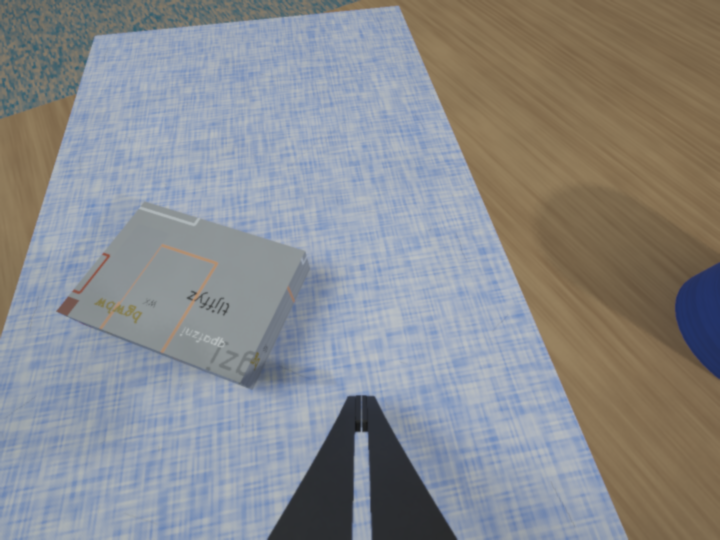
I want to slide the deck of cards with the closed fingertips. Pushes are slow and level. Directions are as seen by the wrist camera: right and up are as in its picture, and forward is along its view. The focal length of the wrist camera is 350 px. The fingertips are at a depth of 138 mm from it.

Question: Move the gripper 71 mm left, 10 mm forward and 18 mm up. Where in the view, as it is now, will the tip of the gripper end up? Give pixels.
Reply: (191, 348)

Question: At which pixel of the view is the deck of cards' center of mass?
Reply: (194, 288)

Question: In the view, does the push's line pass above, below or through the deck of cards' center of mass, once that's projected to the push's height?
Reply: Below it

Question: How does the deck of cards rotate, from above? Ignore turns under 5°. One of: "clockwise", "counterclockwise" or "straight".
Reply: clockwise

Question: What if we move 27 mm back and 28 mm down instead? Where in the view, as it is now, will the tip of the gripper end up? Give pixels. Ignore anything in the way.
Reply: (361, 519)
